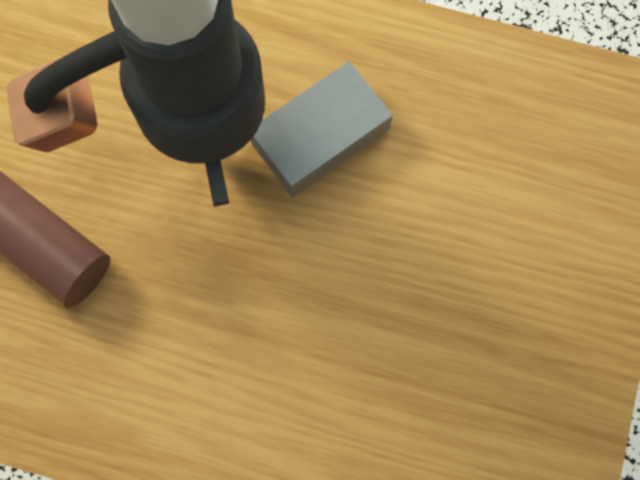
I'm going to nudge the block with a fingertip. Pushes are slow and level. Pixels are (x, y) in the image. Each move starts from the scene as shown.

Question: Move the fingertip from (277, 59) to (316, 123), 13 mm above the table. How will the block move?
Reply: It slides along with almost no turn.

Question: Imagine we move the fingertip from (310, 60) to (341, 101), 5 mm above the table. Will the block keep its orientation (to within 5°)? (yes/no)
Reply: no

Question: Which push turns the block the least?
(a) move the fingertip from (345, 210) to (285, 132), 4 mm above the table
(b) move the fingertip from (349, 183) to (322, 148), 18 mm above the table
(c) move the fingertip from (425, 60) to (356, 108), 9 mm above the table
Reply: (c)

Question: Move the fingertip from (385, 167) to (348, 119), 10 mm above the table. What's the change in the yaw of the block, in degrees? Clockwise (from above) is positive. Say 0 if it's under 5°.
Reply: -29

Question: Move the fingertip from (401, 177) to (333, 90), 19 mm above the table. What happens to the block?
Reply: It slides, and turns counterclockwise by about 45° (seen from above).

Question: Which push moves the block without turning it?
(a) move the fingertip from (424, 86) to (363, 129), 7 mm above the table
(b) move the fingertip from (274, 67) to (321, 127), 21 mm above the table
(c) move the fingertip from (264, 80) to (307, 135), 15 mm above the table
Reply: (b)

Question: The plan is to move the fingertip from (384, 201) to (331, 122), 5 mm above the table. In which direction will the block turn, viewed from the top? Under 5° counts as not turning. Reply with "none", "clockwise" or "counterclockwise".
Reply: counterclockwise

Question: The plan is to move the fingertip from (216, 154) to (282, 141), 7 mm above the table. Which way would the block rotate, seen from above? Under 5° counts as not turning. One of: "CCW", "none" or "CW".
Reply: none
